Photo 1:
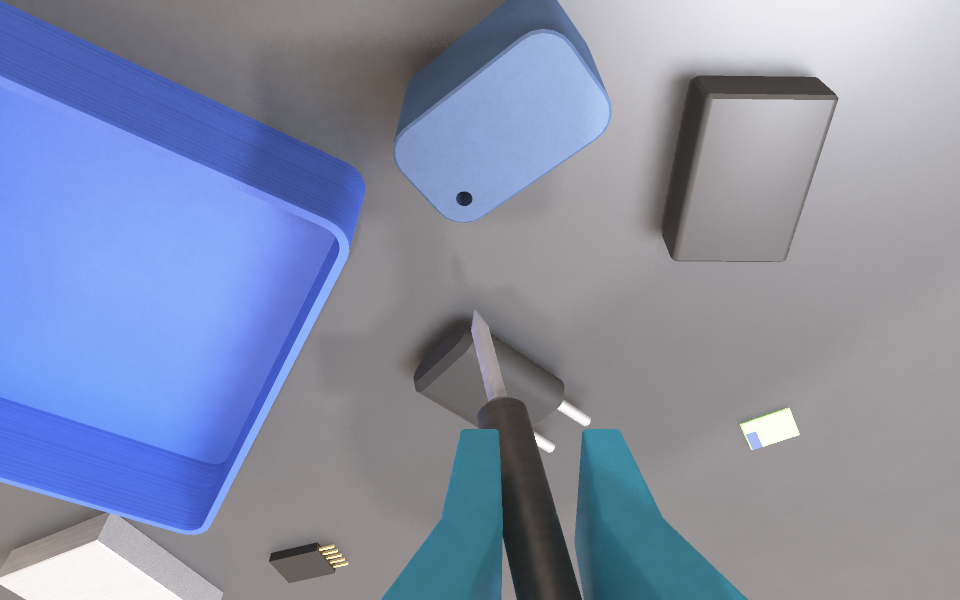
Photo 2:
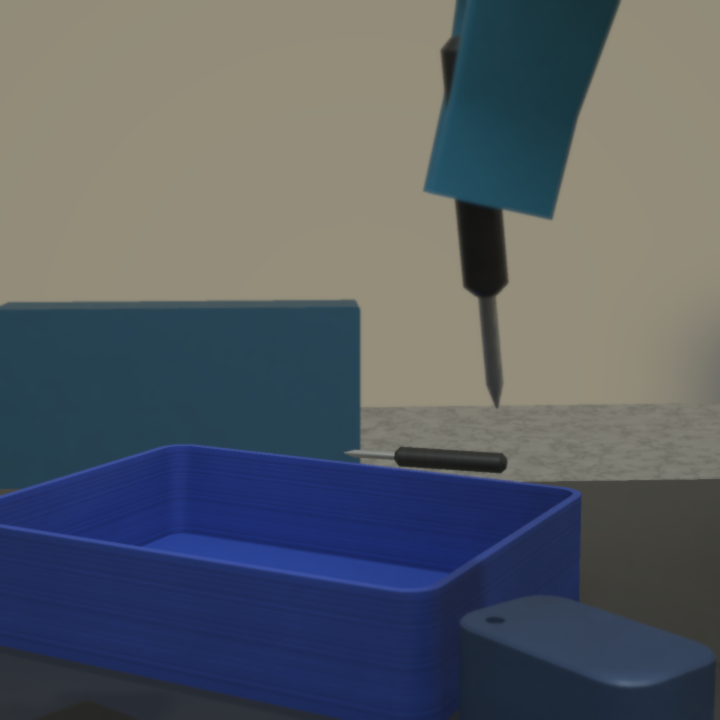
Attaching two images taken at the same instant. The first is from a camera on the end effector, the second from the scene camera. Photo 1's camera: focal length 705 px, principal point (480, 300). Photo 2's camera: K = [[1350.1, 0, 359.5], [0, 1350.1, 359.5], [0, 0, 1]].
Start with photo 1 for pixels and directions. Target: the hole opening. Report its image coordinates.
(464, 198)
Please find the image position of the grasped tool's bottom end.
(475, 310)
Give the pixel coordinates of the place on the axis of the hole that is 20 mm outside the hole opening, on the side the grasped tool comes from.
(462, 242)
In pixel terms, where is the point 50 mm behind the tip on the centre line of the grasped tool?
(536, 550)
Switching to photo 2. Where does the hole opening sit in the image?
(495, 620)
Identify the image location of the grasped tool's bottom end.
(496, 407)
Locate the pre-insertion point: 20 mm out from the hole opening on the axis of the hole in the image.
(496, 524)
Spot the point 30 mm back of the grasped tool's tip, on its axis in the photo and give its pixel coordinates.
(483, 260)
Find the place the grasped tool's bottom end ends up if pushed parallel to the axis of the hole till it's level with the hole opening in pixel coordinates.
(494, 625)
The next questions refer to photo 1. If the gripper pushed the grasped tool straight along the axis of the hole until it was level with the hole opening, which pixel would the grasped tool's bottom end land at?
(475, 200)
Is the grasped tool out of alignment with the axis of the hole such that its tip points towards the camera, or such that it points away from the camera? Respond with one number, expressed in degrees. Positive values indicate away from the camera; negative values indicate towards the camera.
-6
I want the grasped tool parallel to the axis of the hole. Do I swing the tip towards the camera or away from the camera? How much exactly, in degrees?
away, 6°
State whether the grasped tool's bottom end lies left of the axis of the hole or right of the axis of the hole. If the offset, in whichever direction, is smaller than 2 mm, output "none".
right
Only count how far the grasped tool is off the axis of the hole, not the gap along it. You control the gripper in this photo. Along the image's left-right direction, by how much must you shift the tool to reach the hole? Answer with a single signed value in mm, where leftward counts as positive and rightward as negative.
+3 mm
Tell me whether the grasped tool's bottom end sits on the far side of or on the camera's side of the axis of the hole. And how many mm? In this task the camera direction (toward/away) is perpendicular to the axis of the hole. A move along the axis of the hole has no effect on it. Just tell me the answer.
0 mm
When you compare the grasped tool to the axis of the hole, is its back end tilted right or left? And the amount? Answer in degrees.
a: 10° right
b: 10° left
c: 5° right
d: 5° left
a
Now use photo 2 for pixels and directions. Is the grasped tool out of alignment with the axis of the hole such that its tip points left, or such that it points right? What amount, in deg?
right, 5°
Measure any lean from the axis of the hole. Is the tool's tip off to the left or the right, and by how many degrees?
The right, 5°
